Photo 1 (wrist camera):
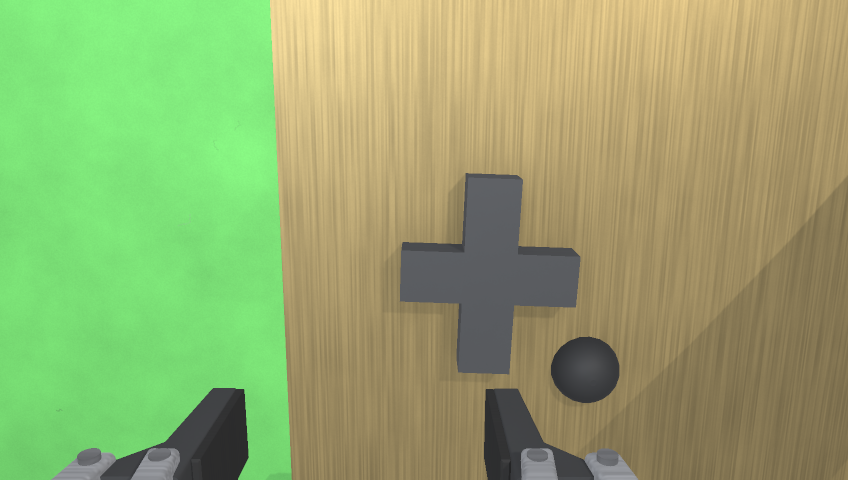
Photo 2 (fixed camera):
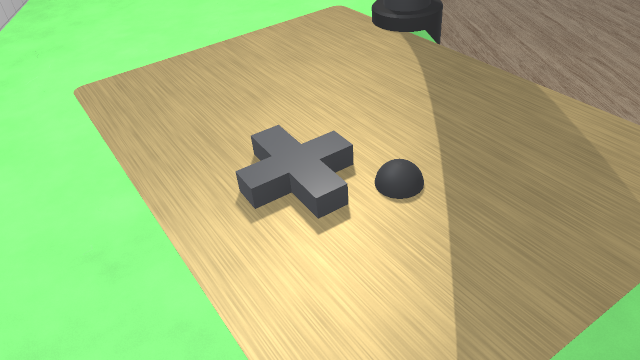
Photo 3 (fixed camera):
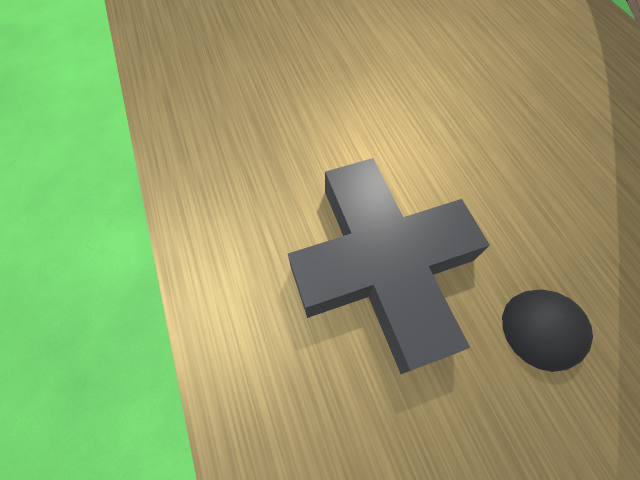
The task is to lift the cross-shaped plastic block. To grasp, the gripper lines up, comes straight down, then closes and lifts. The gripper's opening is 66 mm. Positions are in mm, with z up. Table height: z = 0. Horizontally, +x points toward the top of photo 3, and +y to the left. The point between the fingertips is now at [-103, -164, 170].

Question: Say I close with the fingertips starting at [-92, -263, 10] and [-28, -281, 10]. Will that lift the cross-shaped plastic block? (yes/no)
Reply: no
